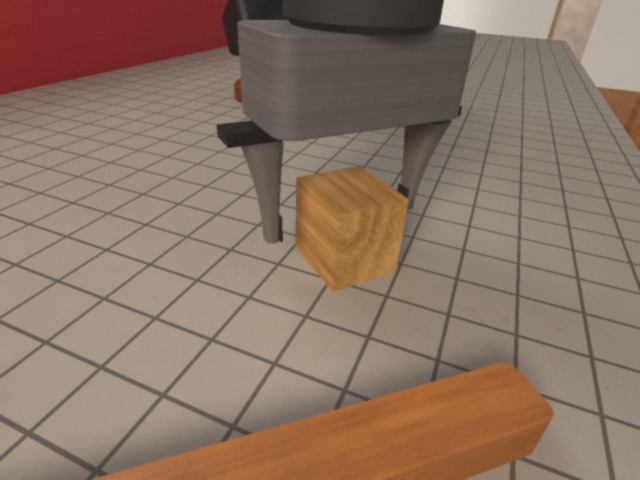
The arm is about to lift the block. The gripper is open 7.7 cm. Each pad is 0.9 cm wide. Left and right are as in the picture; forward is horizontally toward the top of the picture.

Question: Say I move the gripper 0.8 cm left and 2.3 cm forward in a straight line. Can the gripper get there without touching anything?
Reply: Yes.
